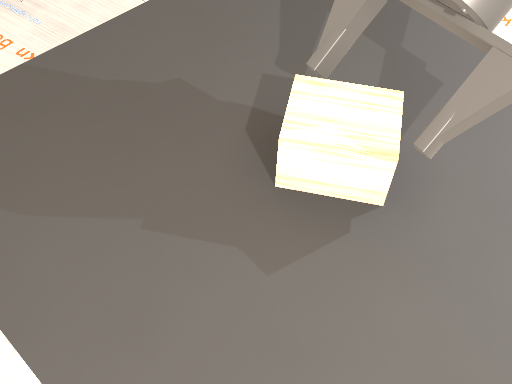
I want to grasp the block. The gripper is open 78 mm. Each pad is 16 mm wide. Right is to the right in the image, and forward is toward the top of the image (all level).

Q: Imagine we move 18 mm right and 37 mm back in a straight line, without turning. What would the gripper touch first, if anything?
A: The block
